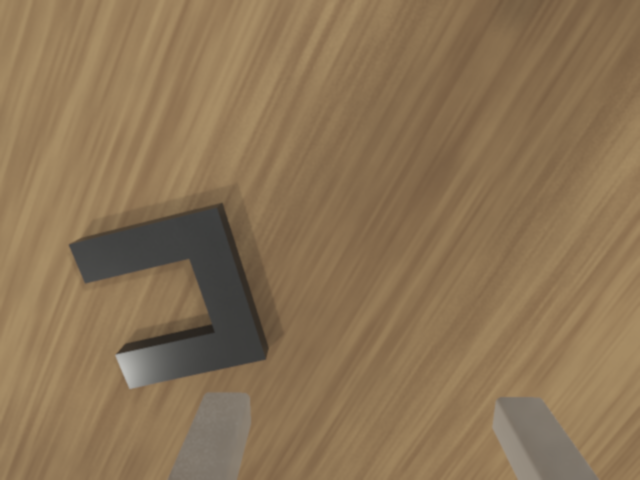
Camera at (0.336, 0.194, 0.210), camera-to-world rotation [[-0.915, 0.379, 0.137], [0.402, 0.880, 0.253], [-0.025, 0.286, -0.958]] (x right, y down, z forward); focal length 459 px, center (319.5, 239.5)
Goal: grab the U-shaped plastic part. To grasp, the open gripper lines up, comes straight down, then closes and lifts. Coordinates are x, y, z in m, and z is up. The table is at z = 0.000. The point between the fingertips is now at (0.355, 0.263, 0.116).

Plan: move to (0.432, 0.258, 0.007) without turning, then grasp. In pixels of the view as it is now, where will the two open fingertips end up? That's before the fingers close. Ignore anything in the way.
(143, 310) and (261, 311)

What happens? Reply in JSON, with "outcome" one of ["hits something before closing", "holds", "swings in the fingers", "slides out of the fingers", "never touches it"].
{"outcome": "holds"}

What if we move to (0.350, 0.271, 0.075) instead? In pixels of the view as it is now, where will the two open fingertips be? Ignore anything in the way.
(297, 344) and (475, 346)

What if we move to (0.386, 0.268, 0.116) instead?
(148, 463) and (378, 467)

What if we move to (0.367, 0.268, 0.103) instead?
(227, 405) and (439, 409)

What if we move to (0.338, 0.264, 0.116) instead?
(316, 387) and (564, 391)
